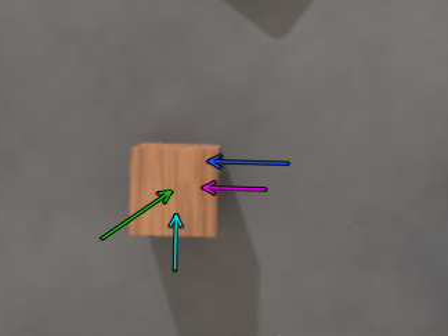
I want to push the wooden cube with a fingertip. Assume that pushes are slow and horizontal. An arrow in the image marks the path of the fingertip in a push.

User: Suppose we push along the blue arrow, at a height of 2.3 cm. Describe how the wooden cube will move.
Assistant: It slides, and turns counterclockwise by about 15° (seen from above).

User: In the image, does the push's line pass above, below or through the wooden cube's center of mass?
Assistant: Above it

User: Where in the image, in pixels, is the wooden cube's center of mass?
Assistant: (177, 186)

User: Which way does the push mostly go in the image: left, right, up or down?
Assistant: left
